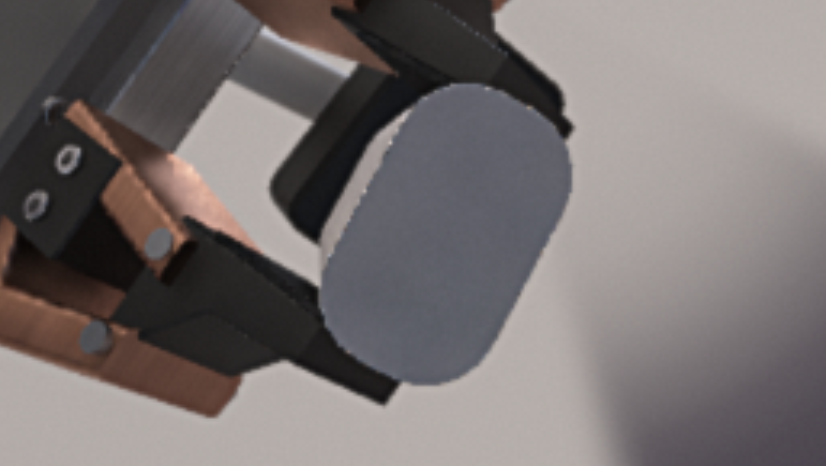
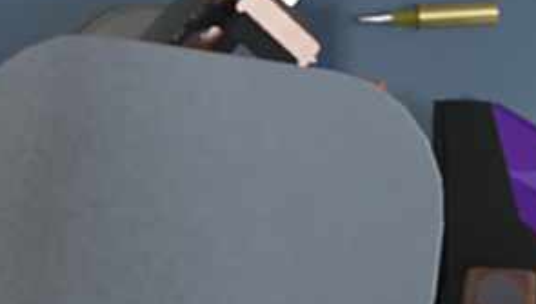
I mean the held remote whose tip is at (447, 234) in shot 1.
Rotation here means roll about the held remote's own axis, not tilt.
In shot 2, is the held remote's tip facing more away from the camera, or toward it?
Away
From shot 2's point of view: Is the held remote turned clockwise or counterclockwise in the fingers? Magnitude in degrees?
Clockwise, 6.3°
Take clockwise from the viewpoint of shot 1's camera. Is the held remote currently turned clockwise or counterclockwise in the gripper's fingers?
Counterclockwise
